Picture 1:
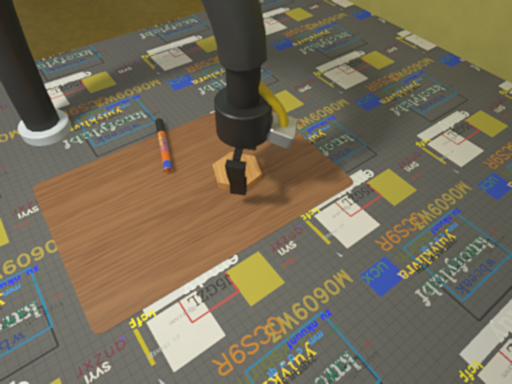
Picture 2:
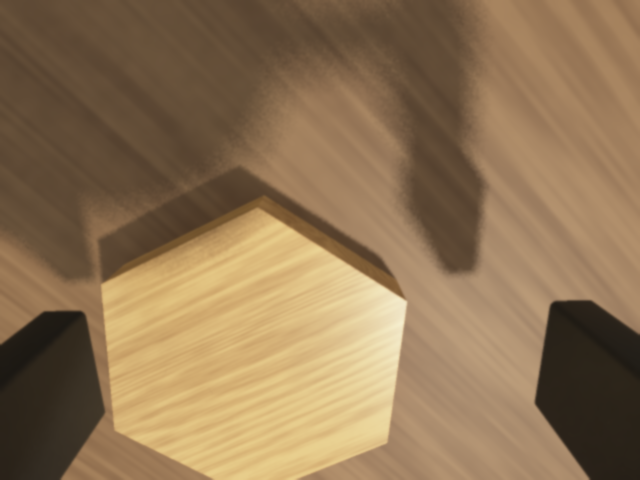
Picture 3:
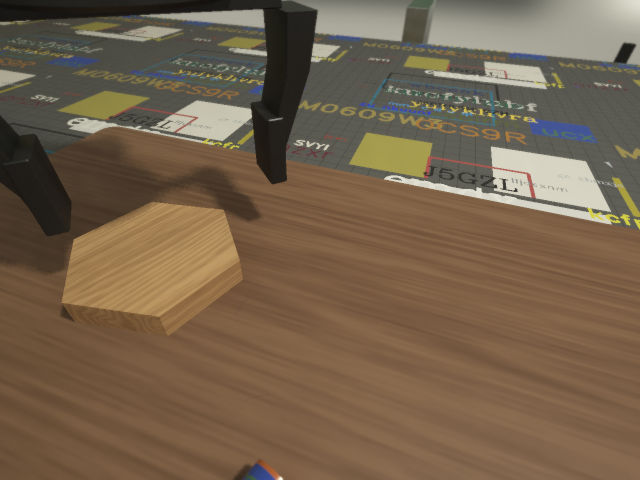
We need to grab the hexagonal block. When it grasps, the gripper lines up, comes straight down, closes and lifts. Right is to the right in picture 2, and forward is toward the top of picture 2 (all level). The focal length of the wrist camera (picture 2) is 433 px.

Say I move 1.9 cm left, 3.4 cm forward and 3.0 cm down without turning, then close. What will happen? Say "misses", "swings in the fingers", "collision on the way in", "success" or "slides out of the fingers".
slides out of the fingers

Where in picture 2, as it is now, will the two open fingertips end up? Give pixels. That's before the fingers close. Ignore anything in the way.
(59, 183) and (430, 176)

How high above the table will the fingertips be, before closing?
0.4 cm
